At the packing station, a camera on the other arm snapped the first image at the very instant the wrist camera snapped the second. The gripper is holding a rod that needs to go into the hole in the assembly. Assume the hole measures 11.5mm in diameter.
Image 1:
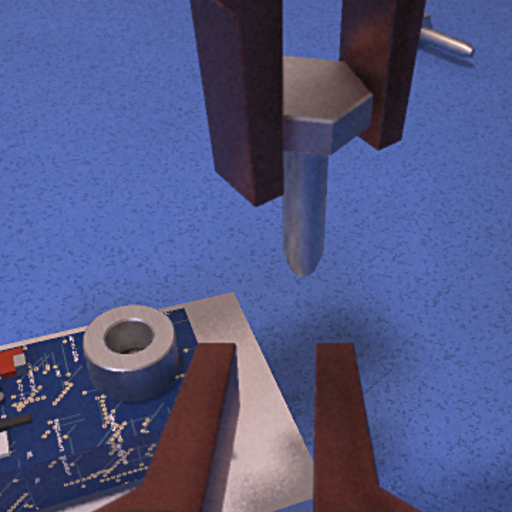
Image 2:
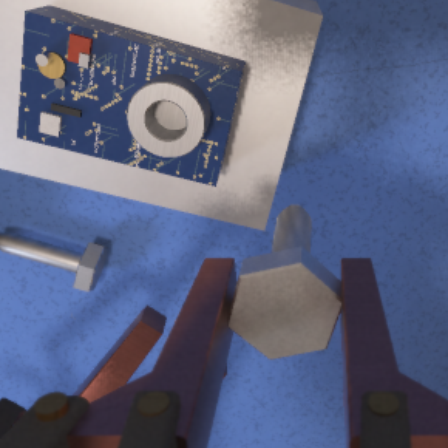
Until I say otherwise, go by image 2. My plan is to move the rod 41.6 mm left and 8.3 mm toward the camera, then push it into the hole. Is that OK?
Not yet. Swing the rod's tail end 2° right and 2° toward the camera, pivoting on its tip. Then make that move, and slide it straight in.
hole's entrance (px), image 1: [129, 335]
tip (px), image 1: [302, 267]
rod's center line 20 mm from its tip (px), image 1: [304, 201]
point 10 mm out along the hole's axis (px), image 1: [123, 306]
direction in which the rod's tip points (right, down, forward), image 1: [-0.03, 0.68, 0.74]
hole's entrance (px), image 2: [166, 121]
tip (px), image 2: [294, 214]
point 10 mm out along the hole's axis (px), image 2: [158, 131]
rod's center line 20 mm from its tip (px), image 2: [291, 249]
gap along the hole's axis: 19.4 mm
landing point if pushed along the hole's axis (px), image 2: [294, 188]
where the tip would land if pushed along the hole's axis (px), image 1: [299, 324]
